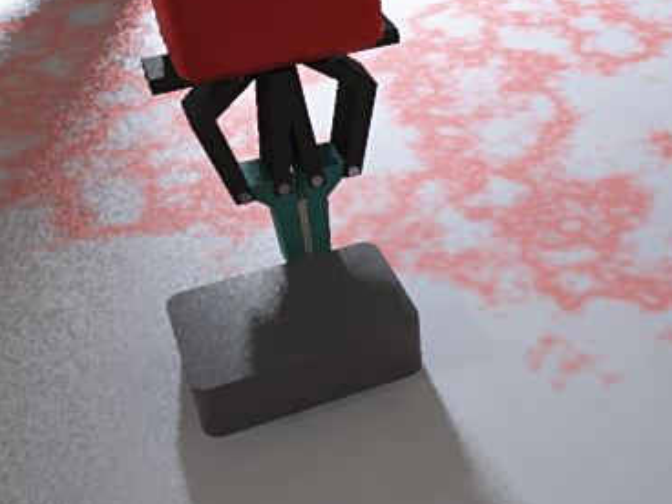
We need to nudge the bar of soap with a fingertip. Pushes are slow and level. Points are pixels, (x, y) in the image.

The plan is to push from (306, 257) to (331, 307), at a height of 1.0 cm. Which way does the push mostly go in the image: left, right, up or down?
down

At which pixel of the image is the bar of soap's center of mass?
(295, 333)

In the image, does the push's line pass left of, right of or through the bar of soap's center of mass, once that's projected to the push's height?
Right of it

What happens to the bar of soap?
It slides, and turns clockwise by about 15° (seen from above).
